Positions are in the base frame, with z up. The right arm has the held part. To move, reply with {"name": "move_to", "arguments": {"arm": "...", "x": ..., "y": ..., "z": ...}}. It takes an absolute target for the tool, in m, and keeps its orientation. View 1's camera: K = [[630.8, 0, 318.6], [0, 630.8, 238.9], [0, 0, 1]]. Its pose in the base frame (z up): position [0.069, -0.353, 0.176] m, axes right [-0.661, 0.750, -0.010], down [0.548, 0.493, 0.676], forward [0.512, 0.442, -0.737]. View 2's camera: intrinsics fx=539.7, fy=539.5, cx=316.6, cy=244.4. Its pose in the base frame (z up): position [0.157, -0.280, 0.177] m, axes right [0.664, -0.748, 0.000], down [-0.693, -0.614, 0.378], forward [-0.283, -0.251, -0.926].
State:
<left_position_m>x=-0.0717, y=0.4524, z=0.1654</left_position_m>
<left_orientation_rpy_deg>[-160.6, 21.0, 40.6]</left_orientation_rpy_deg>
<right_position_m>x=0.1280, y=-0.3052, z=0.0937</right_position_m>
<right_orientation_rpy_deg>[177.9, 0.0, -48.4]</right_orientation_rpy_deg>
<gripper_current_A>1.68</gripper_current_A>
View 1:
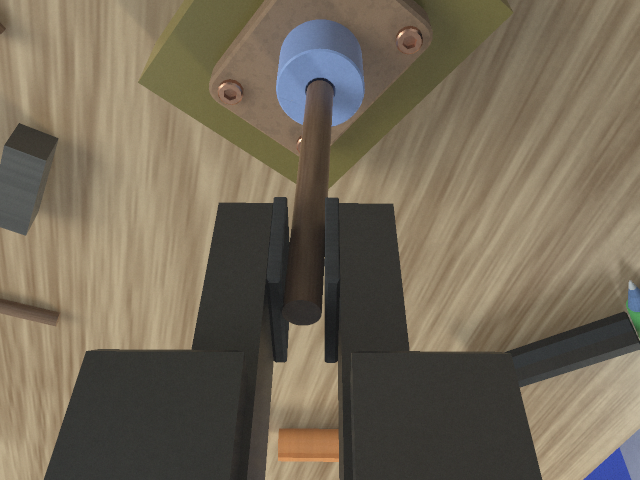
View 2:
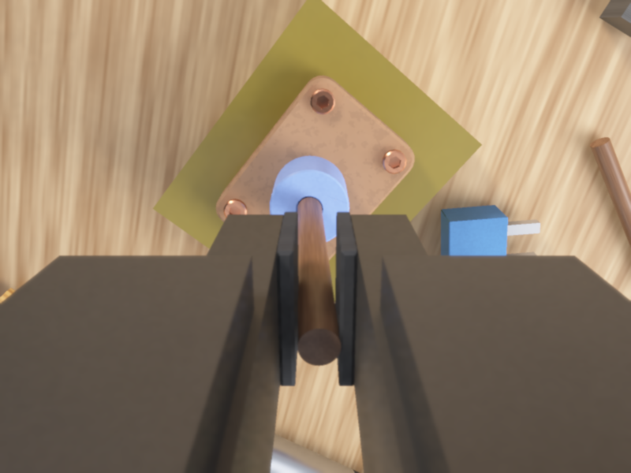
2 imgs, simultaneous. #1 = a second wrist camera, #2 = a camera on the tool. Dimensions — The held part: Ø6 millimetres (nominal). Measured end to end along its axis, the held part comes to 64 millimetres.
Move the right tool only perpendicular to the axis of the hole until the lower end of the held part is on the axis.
{"name": "move_to", "arguments": {"arm": "right", "x": 0.1279, "y": -0.3052, "z": 0.0937}}
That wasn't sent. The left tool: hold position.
{"name": "move_to", "arguments": {"arm": "left", "x": -0.0717, "y": 0.4524, "z": 0.1654}}
